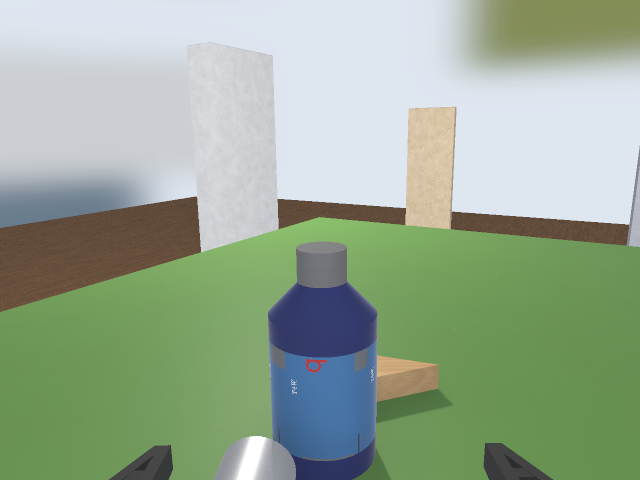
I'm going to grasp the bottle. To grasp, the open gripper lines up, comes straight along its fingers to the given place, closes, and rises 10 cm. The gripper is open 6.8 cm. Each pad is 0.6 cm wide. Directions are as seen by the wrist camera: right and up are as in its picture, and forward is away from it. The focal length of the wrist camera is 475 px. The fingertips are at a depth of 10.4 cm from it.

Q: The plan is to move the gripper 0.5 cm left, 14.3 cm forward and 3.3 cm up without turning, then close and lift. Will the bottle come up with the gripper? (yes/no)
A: no
